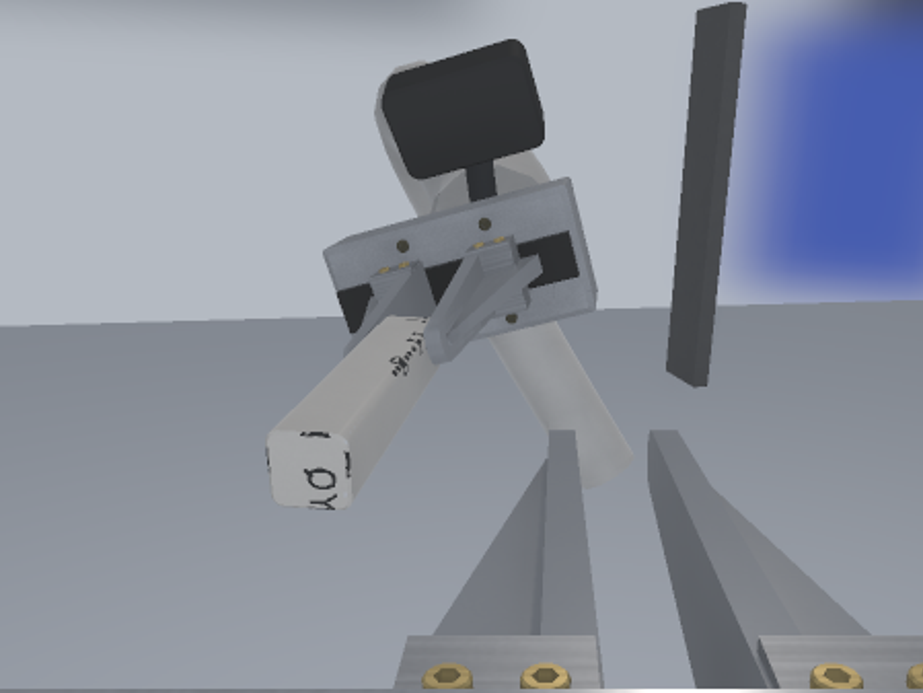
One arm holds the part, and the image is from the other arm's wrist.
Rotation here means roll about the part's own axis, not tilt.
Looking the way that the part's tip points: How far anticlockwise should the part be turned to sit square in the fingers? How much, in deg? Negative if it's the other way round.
-17

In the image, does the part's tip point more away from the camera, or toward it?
toward

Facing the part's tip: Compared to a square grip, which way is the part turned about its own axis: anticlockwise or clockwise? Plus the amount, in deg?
clockwise, 17°

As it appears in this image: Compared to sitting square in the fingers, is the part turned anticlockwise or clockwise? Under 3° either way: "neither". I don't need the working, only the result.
clockwise
